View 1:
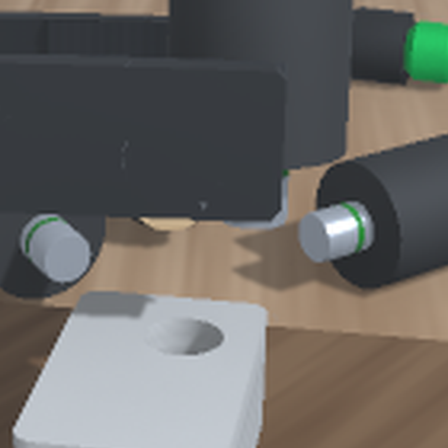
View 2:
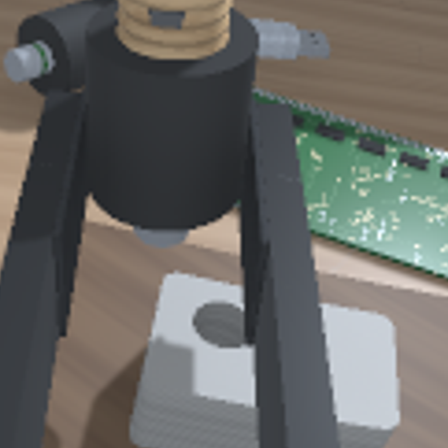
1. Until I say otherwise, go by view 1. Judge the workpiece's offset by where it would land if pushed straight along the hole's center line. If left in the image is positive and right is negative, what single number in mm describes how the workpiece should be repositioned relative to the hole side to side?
+9.5 mm
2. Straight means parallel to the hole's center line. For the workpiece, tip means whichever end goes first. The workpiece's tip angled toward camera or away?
toward
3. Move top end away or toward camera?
toward
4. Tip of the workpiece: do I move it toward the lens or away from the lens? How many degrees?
Away from the lens, 7°
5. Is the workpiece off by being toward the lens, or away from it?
Away from the lens, 13.4 mm.
